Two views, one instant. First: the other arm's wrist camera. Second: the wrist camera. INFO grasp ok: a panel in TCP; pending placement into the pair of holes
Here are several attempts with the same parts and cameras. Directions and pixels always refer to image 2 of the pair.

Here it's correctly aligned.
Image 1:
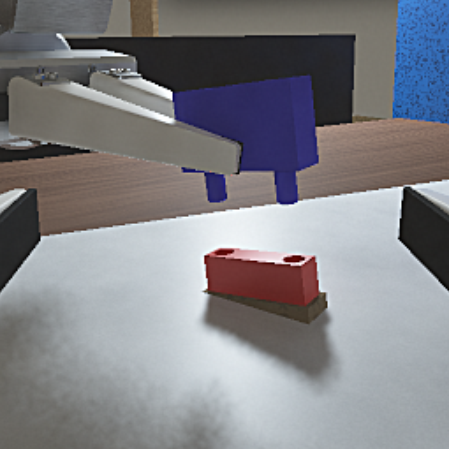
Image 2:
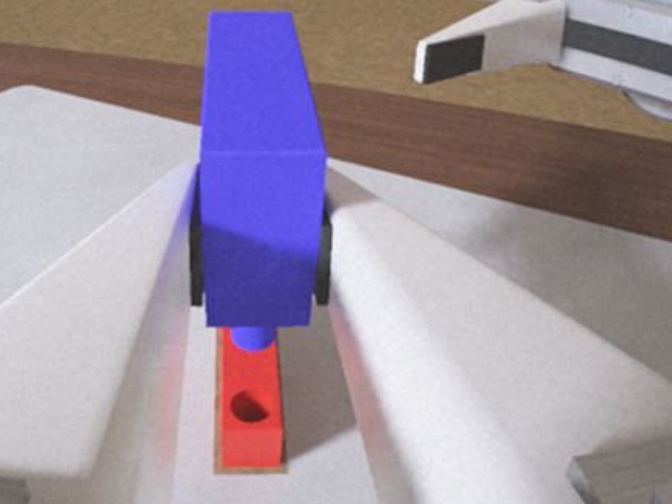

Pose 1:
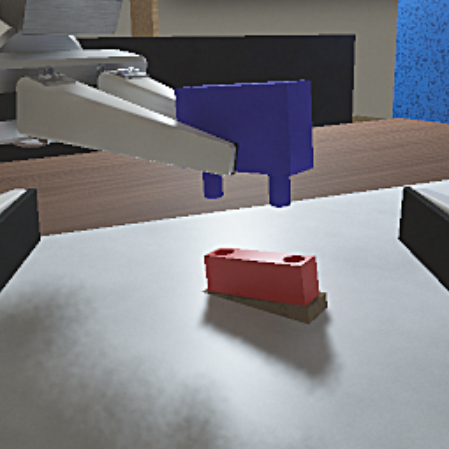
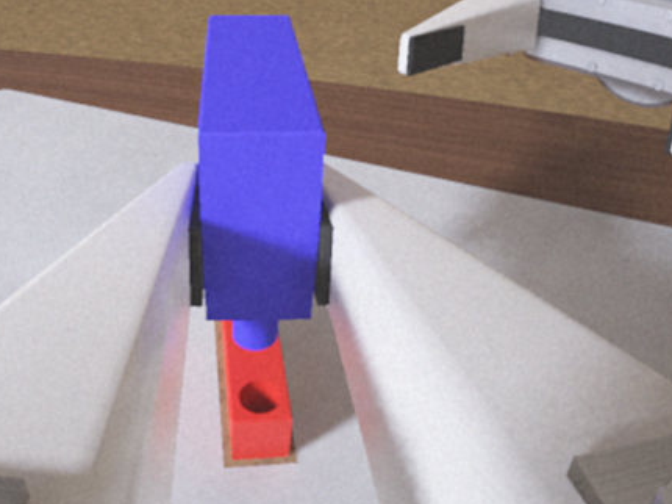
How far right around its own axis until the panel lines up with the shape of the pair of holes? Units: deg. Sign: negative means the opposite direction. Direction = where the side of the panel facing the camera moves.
3.5
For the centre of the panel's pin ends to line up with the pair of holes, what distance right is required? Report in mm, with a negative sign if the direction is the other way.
0.5
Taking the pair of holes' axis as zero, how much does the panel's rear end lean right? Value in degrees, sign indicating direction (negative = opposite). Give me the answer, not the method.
-0.7
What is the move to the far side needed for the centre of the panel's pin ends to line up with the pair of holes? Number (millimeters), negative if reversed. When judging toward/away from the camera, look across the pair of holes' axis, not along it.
3.5
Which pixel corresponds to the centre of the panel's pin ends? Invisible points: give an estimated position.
(252, 279)

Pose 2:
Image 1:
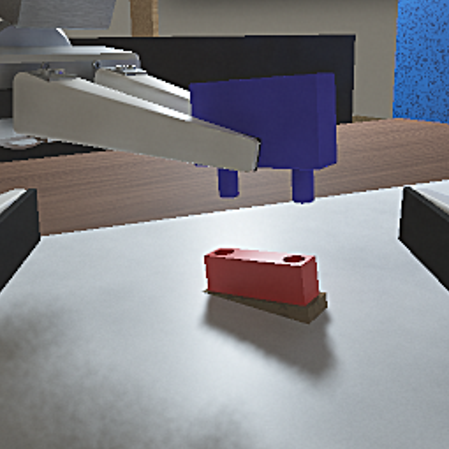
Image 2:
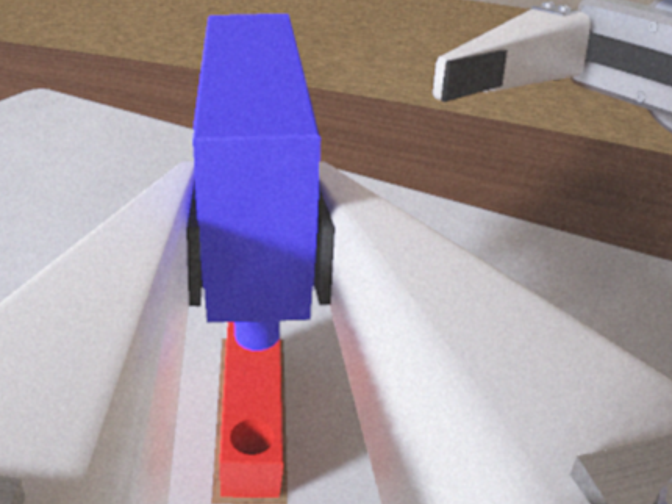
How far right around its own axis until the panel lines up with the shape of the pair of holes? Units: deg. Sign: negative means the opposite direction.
-1.6
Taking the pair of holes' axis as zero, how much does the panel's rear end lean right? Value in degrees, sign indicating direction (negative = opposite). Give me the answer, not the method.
-2.0
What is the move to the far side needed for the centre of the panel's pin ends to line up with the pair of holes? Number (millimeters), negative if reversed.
-6.8
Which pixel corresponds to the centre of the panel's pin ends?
(255, 278)

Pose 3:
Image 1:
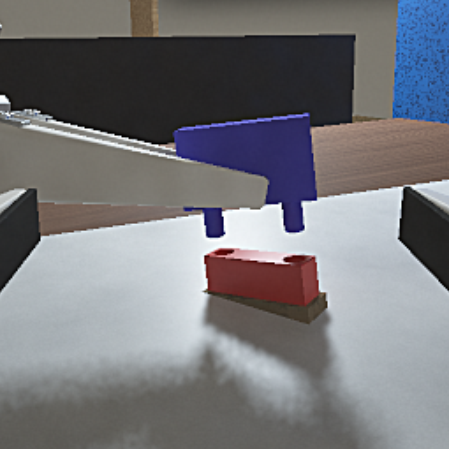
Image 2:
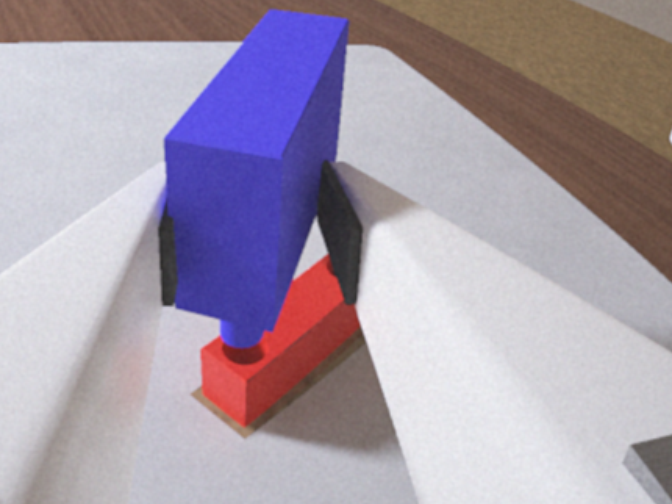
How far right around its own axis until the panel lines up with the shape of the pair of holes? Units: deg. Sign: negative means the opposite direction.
-26.3
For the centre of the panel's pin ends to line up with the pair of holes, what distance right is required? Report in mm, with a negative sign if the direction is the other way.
7.7
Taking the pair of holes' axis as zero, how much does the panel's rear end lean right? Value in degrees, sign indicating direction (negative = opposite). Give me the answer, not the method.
0.0
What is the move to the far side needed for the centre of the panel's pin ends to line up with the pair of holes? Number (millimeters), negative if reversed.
-0.6
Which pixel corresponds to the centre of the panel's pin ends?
(266, 276)

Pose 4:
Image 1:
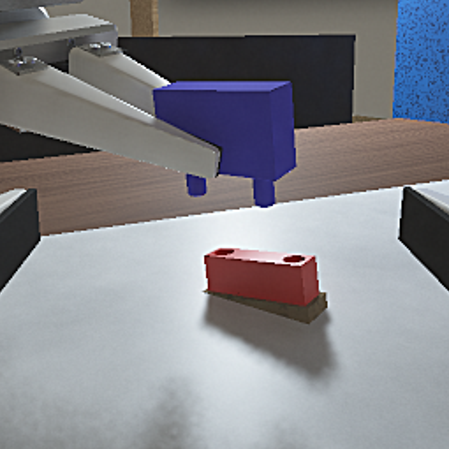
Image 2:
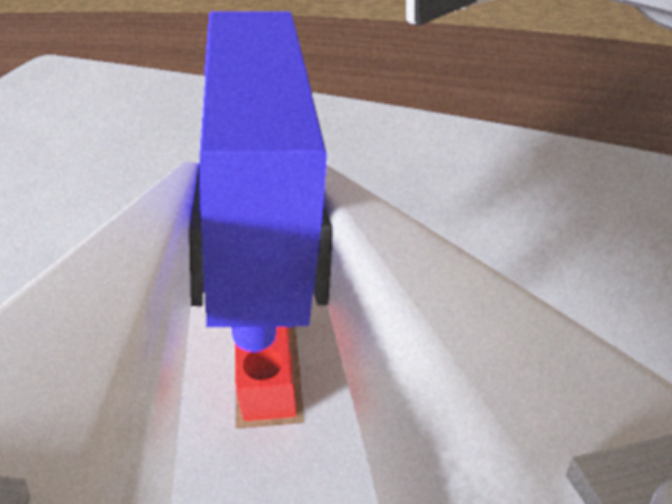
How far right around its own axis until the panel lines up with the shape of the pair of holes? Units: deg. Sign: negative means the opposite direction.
0.0
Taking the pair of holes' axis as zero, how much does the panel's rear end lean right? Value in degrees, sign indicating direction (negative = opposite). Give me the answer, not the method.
8.1
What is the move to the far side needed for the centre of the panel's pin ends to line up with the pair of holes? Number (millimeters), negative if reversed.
10.6
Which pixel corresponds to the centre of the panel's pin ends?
(251, 276)

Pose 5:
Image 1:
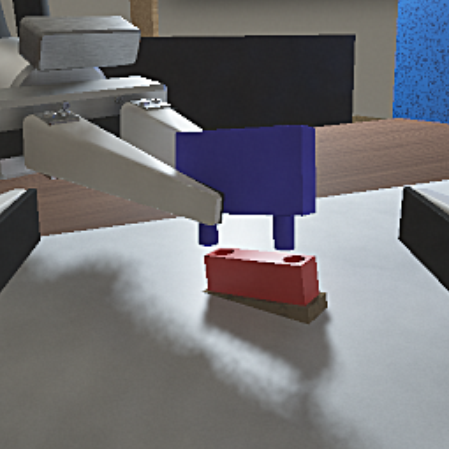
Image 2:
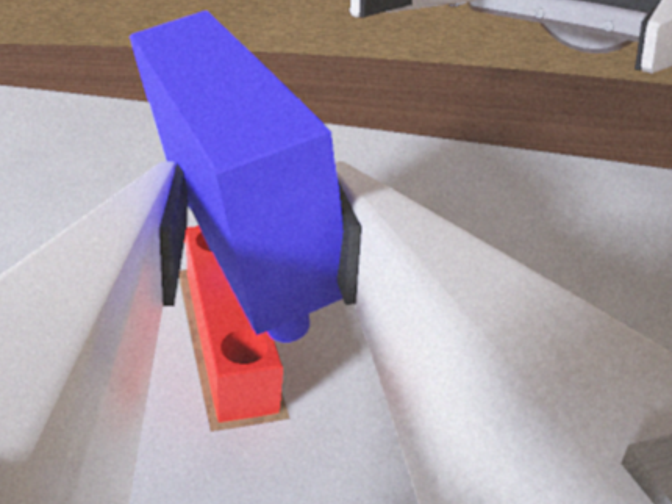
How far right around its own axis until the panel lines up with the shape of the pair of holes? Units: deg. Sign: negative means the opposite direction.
-9.1
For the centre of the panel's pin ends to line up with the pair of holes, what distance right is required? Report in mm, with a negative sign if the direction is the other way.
-6.2
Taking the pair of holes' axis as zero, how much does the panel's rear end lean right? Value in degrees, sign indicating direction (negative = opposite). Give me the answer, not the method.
-10.5
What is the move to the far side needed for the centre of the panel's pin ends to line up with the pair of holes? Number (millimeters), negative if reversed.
0.6
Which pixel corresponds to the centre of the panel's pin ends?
(256, 273)
